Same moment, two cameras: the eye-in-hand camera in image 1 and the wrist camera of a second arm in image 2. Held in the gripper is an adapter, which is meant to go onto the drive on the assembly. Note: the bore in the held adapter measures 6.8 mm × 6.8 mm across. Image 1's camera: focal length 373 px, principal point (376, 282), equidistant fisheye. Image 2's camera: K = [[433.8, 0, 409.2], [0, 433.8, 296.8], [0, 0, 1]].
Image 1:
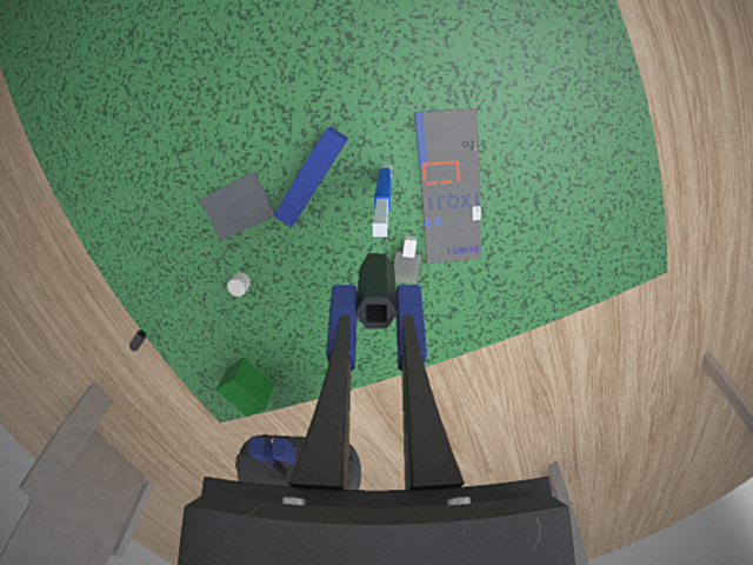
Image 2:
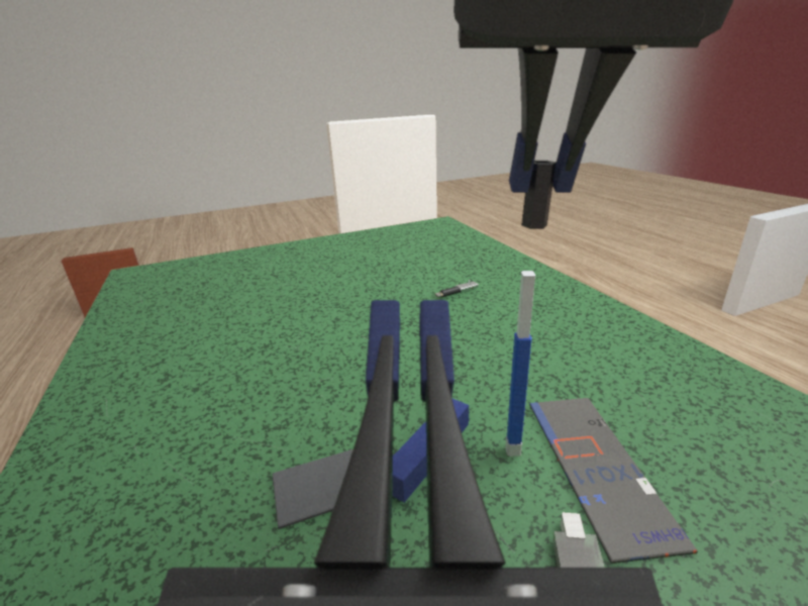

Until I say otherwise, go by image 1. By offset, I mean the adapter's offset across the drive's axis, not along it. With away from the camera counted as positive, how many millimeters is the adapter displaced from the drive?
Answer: 4.4 mm

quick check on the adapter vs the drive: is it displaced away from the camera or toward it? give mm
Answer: away from the camera, 4.4 mm

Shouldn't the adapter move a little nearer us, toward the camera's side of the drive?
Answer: Yes

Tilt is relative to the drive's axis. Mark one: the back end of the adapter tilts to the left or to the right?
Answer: right

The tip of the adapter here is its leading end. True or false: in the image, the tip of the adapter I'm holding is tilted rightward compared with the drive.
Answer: False
